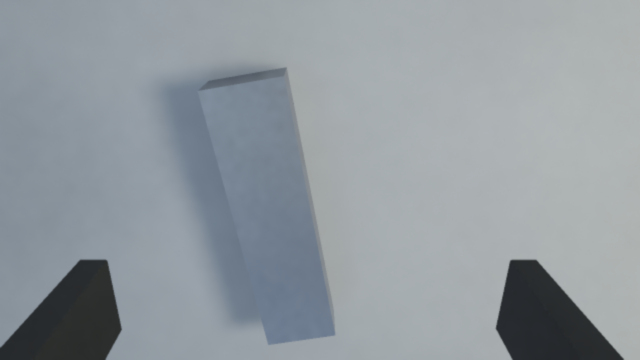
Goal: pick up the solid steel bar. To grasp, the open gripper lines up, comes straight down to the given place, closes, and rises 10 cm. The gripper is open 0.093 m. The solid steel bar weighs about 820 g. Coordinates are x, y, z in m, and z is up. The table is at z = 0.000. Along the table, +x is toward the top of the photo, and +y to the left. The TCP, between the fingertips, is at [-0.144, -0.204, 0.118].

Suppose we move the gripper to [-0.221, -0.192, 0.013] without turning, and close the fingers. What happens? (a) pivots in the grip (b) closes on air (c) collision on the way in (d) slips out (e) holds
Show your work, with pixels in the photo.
Open fingertips: [199, 288] and [378, 288]
Their height above the table: 0.013 m
Way in: clear.
The fingers overlap it by 0.009 m from their tips.
Width at the pads: 0.039 m
Once gripped, the pads press on it about 10° from head-on.
Weight: about 820 g
Center of mass: [276, 217], 0.042 m horizontally from the middle of where it's gripped
That's more twist than the pads can resist.
Answer: a

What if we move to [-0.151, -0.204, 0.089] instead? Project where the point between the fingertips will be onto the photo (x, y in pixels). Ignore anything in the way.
[310, 253]

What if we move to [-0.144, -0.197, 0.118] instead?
[280, 296]

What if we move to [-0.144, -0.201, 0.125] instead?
[296, 317]

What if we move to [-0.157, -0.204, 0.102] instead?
[310, 296]
